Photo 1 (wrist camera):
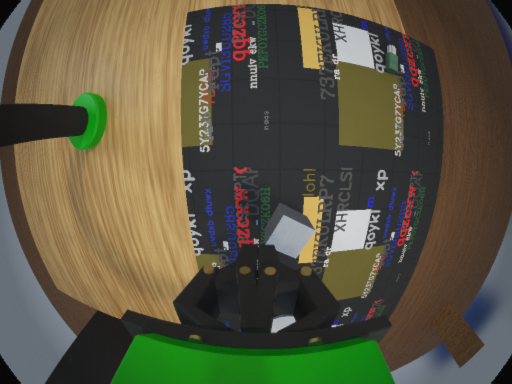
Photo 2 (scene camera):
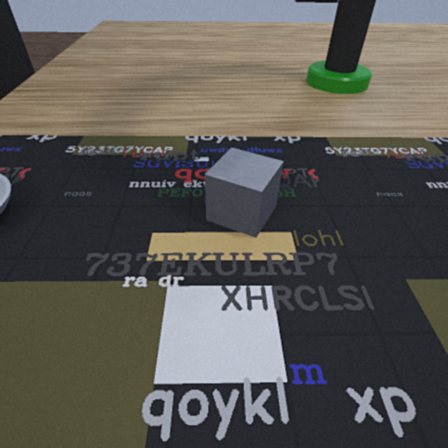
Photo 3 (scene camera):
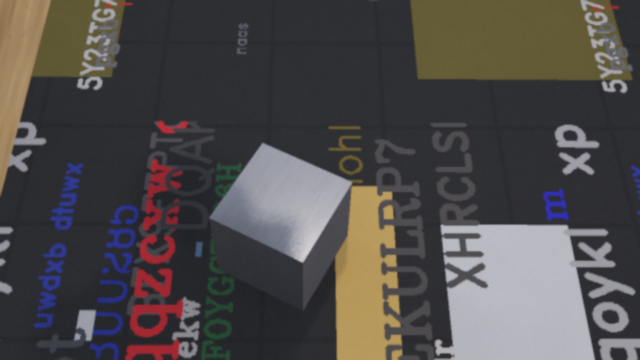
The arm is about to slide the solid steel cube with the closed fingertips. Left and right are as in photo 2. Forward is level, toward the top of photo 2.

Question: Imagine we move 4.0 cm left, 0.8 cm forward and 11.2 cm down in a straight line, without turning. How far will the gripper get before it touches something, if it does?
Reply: About 10.3 cm
